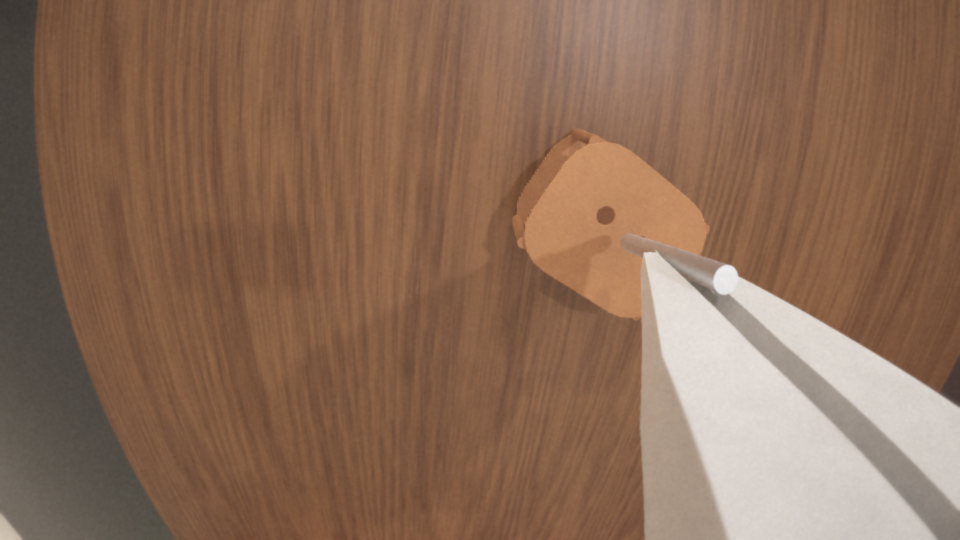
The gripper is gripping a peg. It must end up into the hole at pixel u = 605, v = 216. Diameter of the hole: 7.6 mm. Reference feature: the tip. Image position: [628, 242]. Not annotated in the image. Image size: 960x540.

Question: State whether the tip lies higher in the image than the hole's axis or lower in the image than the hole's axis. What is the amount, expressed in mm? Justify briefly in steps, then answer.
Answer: Tip at [628, 242], hole at [605, 216]
Gap along the axis ≈ 15.4 mm
Pushed straight in, it lands at [616, 229]
Its miss has a component of 13.1 px down in the image
Scale that way ≈ 2.38 px/mm
Offset = 13.1 / 2.38 = 5.5 mm
Answer: Lower, 5.5 mm
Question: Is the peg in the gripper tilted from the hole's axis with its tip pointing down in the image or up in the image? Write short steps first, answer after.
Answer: Tip at [628, 242]
50 mm back along its center line: [688, 265]
If it were straight, that would be at [683, 303]
The difference has a component of 37.3 px up in the image
At about 3.42 px/mm, that's 37.3 / 3.42 = 10.9 mm
Its tail end leans asin(10.9 / 50) = 13° that way, so its tip points down in the image
Answer: Down
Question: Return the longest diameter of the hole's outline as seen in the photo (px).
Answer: 19 px
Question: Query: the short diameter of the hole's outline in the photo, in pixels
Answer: 17 px
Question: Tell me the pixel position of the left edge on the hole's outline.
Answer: [596, 216]
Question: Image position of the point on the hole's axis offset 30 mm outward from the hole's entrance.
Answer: [629, 241]
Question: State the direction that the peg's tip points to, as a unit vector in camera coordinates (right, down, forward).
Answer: [0.00, -0.18, 0.98]
